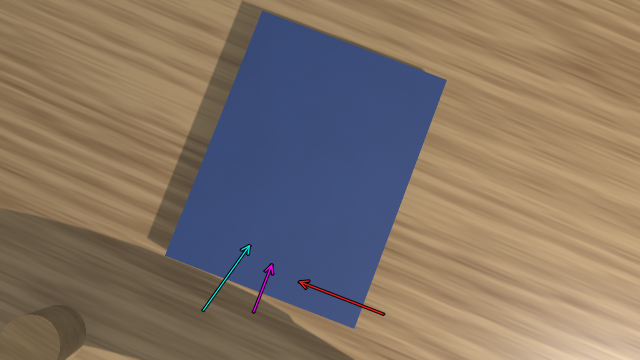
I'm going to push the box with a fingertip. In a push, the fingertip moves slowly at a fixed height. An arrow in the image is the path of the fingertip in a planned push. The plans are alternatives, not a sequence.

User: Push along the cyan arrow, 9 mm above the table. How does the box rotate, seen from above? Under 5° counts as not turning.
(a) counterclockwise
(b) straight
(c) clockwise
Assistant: b

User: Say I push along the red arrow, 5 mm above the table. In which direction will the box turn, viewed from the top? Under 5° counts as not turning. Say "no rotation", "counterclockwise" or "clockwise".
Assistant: clockwise
